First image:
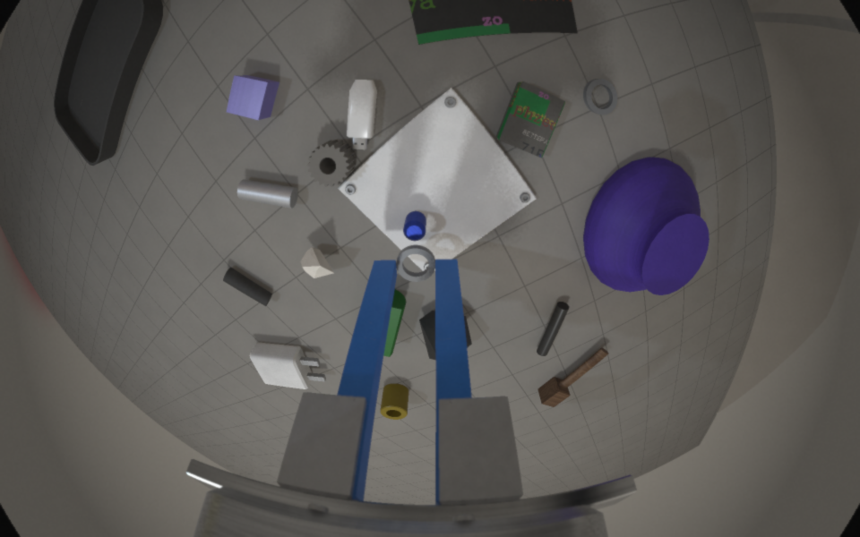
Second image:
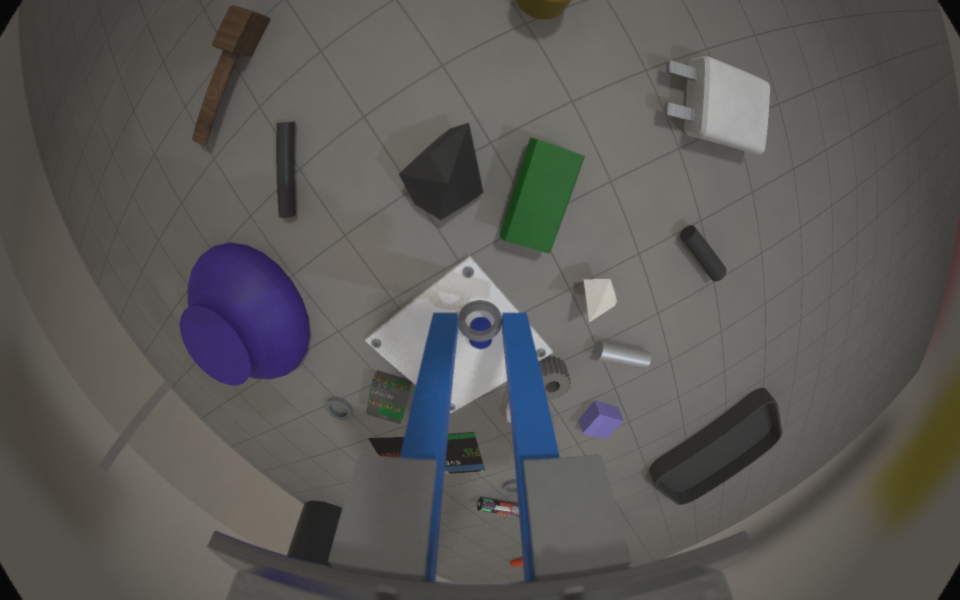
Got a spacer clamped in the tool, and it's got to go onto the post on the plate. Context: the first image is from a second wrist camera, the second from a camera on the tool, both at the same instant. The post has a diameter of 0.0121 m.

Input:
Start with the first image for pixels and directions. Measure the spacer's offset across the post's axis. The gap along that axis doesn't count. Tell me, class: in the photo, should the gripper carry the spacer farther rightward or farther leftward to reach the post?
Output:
It should carry it farther leftward.

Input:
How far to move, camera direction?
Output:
15.8 mm toward the camera.
